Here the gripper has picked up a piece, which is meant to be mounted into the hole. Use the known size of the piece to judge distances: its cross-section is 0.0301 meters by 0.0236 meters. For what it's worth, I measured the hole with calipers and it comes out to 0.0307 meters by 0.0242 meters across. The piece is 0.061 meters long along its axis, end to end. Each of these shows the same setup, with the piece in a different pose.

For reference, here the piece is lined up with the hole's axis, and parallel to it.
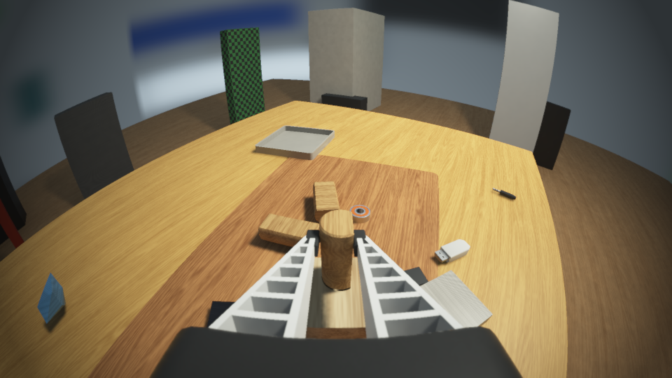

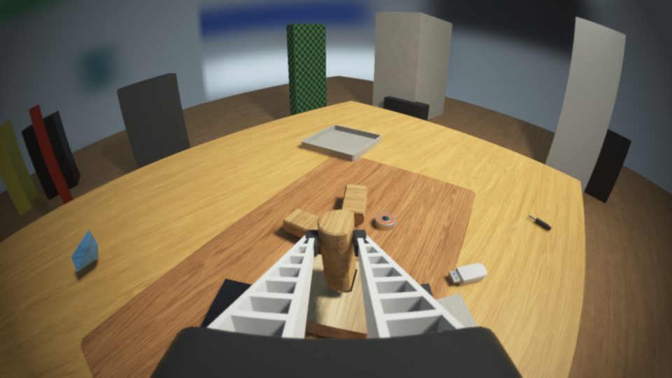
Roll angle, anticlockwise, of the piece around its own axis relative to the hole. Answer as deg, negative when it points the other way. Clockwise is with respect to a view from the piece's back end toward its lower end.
1
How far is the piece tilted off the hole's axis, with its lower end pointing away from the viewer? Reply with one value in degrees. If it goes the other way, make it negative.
-4
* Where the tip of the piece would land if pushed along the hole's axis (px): (342, 284)

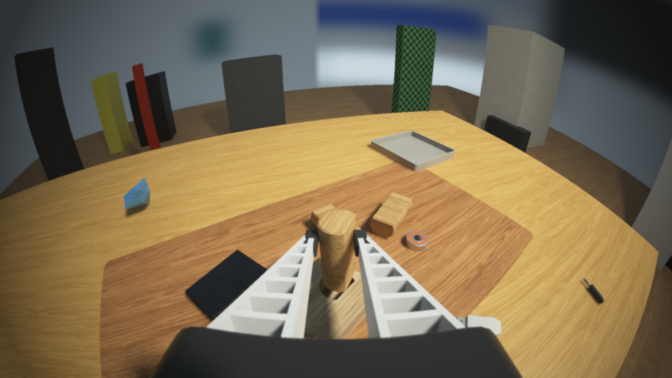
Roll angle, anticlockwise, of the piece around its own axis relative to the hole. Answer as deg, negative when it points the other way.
17
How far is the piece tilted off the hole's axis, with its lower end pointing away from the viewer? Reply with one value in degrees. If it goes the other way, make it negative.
-5
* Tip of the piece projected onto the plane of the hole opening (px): (340, 281)

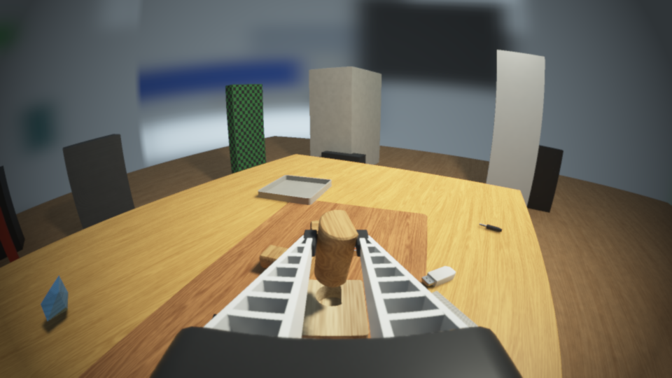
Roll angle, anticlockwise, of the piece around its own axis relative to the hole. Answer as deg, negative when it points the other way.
20
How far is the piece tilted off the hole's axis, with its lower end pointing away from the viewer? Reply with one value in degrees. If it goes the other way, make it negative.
17
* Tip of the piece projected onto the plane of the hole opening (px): (331, 298)

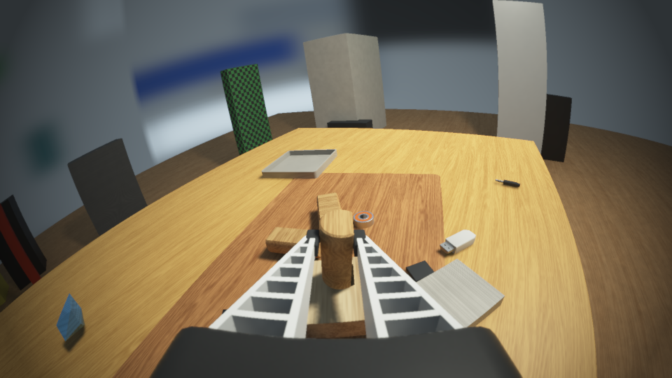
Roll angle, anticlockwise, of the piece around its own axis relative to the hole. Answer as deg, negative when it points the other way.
-1
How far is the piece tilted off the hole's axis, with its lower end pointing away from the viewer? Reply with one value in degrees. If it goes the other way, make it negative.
7
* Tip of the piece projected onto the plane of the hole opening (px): (340, 278)
